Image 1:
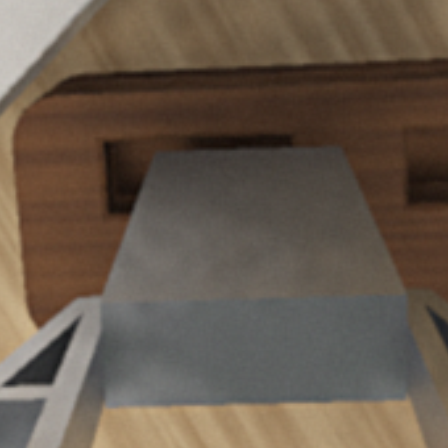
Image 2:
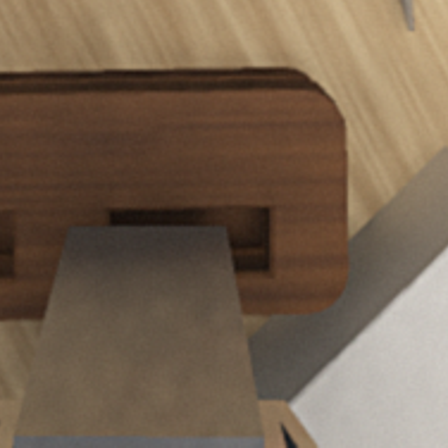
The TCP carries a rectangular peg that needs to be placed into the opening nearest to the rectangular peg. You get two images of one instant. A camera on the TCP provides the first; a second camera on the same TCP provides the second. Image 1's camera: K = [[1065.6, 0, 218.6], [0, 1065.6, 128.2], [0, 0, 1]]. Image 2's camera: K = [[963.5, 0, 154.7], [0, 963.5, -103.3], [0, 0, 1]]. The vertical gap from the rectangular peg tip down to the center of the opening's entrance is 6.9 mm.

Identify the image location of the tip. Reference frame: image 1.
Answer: [249, 182]

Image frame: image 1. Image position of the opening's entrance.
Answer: [198, 176]

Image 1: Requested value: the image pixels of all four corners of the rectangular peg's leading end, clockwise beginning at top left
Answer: [155, 152], [341, 146], [342, 212], [158, 218]

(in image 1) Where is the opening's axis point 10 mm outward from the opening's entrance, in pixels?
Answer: [195, 188]

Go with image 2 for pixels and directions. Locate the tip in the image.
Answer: [147, 255]

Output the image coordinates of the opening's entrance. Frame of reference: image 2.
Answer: [190, 243]

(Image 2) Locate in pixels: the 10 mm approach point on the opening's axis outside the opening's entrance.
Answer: [193, 259]

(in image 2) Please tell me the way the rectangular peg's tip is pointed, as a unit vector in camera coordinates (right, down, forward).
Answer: [0.01, -0.02, 1.00]

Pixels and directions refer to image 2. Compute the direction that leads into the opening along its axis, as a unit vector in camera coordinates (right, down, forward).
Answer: [-0.02, -0.01, 1.00]

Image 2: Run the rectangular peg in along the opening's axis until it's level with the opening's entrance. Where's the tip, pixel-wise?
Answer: [147, 244]

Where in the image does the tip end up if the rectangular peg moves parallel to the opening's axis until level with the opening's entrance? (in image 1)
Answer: [249, 174]

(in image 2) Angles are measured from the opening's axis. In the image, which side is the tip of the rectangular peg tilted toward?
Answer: Right

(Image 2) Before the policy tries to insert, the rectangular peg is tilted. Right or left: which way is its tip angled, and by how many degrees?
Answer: Right, 2 degrees

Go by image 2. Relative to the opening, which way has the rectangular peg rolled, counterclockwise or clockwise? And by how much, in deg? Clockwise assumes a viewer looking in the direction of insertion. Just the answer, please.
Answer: Clockwise, 1 degree

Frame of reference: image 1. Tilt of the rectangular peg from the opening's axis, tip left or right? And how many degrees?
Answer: Left, 2 degrees

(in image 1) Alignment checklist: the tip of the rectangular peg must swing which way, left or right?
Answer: right
